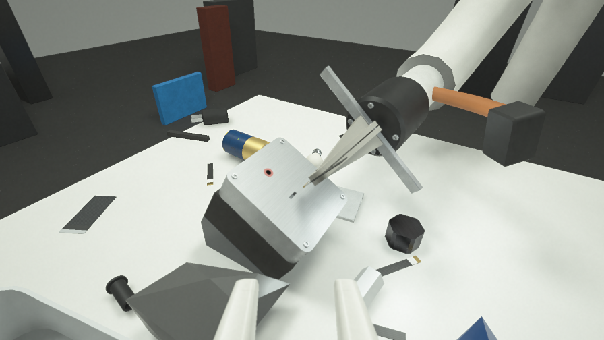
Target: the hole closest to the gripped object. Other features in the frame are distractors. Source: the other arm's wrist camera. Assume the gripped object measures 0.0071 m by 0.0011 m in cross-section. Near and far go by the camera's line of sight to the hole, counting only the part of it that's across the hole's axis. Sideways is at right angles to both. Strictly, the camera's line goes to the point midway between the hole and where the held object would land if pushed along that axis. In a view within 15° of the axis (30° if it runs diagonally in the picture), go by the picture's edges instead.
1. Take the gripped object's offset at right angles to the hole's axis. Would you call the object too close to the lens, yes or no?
No
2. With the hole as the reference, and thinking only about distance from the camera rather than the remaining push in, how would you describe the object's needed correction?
Closer to the camera
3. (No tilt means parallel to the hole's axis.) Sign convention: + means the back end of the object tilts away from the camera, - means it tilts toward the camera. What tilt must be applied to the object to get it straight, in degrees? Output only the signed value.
+7.5
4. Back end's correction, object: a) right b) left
b
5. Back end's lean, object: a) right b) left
a
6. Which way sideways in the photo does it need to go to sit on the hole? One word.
left
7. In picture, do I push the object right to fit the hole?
No
